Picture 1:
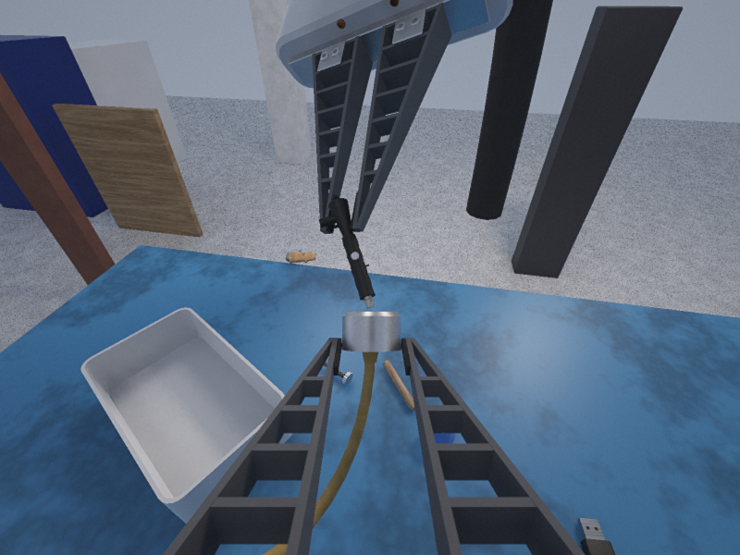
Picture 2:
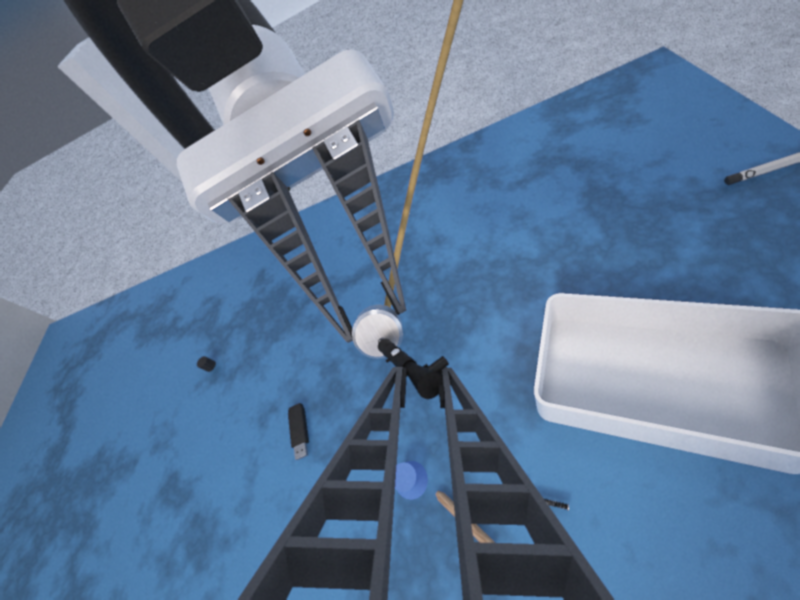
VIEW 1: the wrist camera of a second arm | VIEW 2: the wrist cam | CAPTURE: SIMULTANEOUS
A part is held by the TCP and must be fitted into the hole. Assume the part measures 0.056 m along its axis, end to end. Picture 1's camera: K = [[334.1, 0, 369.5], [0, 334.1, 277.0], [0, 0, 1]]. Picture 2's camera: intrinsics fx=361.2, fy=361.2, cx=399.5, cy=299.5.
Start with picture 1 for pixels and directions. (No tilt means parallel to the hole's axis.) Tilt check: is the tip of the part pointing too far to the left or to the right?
right
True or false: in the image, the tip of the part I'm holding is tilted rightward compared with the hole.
True
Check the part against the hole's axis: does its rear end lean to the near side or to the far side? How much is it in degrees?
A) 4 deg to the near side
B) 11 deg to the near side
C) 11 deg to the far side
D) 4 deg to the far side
C
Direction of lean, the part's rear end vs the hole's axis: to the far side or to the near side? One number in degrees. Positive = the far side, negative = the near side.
11
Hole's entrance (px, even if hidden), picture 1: (370, 312)
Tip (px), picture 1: (370, 307)
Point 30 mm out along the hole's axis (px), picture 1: (370, 247)
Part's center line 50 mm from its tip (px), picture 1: (341, 213)
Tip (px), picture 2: (381, 343)
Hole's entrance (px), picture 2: (382, 341)
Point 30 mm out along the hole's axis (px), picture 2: (380, 361)
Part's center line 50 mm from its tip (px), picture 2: (423, 379)
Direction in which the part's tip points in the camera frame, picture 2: [-0.36, -0.17, 0.92]
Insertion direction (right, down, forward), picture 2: [-0.02, -0.17, 0.99]
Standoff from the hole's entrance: 2 mm
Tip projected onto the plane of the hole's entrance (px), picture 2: (381, 341)
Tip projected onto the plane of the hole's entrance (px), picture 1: (370, 312)
